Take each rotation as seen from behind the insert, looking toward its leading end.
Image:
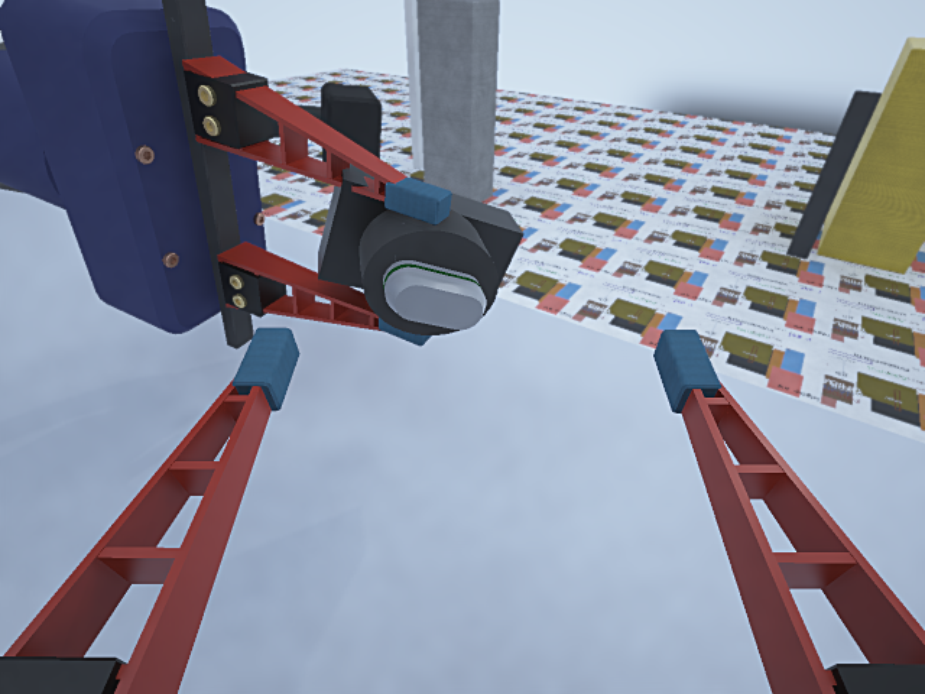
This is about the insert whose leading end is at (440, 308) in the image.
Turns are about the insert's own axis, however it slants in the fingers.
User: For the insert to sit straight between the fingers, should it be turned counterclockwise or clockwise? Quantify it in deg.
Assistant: 14° clockwise
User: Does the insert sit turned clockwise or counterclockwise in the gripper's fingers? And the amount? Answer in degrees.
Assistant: 14° counterclockwise
